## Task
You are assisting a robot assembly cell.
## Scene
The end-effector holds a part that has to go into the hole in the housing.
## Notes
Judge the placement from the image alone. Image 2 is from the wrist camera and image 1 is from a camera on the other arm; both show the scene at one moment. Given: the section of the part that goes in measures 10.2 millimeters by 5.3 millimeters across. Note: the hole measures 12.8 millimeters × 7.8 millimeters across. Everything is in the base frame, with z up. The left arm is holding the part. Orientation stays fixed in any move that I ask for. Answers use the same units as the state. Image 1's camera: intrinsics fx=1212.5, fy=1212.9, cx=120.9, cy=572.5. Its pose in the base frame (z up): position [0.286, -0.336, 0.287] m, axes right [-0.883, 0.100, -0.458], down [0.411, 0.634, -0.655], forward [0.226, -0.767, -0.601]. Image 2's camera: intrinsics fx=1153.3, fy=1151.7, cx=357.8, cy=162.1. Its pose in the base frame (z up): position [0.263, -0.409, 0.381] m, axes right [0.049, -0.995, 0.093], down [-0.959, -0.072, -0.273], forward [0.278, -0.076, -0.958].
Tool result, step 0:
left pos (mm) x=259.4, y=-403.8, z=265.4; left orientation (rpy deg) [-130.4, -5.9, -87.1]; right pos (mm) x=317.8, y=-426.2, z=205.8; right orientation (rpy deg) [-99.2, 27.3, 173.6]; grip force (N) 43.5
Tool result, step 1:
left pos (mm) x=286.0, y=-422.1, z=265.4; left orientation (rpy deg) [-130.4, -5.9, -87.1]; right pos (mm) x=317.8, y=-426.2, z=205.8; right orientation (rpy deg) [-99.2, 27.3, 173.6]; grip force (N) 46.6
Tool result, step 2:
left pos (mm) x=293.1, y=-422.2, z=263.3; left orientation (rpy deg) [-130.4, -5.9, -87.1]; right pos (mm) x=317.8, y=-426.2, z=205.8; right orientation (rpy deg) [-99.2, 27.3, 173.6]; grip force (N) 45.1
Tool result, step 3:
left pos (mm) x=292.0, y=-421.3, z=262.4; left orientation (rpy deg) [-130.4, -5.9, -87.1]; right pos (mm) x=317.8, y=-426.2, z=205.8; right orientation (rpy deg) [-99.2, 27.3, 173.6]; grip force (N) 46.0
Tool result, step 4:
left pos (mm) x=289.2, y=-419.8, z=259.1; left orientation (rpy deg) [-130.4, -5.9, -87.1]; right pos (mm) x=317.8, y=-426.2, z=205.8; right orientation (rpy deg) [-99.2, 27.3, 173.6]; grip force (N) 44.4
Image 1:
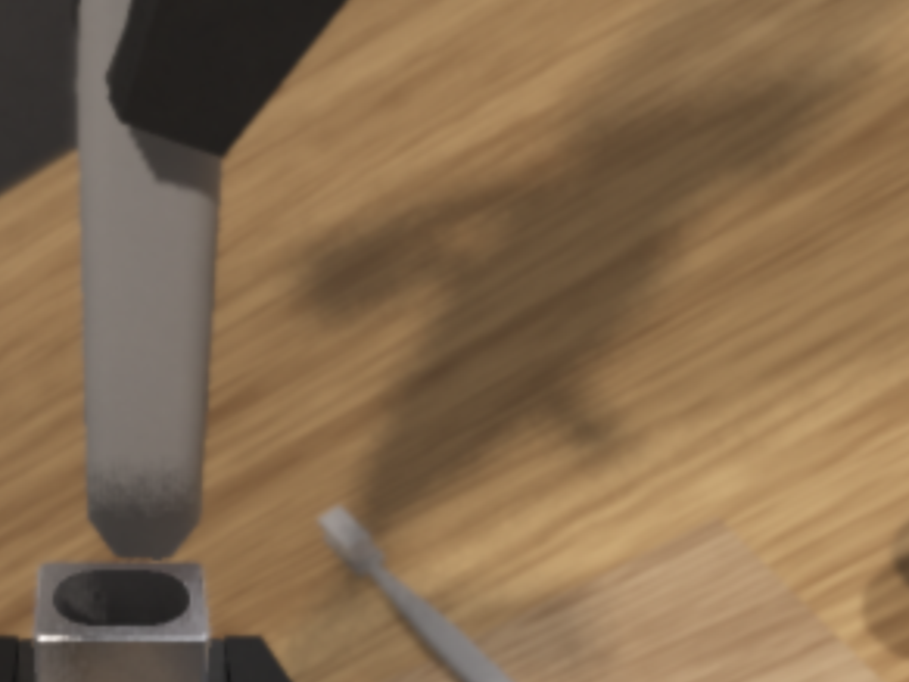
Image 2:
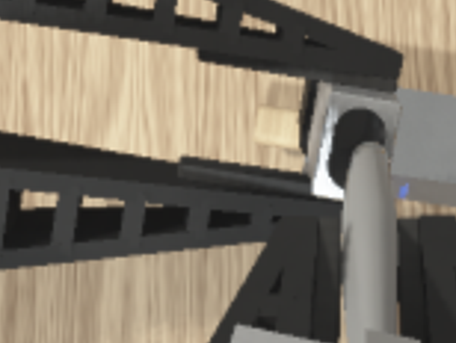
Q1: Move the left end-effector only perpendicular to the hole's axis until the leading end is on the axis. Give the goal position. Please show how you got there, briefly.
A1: Now at x=289.2, y=-419.8, z=259.1
Move by x=1.9, y=1.2, z=1.0
x: 289.2 + 1.9 = 291.1
y: -419.8 + 1.2 = -418.6
z: 259.1 + 1.0 = 260.1
So: x=291.1, y=-418.6, z=260.1
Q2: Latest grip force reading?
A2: 44.4 N
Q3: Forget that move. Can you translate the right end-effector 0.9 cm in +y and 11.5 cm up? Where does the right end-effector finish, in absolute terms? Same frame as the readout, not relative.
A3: x=317.8, y=-417.2, z=320.8
